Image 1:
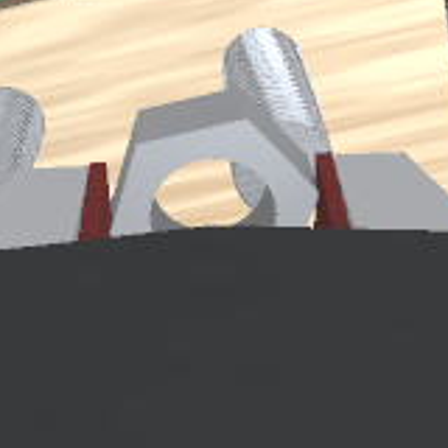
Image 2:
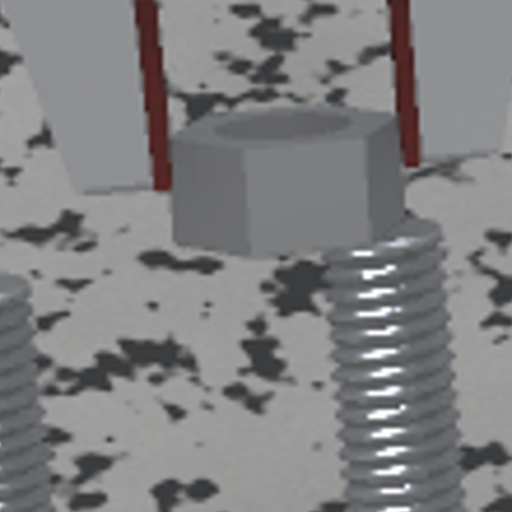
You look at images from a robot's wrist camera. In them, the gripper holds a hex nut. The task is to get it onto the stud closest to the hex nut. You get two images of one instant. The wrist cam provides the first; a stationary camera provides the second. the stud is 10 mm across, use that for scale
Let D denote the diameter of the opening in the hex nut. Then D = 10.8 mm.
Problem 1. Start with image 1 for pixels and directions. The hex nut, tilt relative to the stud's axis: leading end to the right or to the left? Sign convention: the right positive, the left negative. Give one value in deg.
-2
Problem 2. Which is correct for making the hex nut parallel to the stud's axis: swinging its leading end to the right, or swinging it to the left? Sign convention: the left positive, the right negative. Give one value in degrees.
-2
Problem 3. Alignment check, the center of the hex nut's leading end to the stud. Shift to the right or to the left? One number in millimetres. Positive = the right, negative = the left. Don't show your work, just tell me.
7.0
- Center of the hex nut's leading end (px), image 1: (208, 177)
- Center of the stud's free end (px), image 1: (284, 173)
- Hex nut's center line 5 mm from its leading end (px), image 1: (211, 200)
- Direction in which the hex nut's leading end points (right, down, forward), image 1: [-0.07, -0.39, 0.92]
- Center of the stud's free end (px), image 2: (380, 230)
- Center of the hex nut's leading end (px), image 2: (290, 233)
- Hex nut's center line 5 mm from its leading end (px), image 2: (286, 170)
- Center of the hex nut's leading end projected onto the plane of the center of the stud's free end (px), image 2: (290, 238)
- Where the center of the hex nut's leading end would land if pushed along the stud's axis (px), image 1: (208, 175)
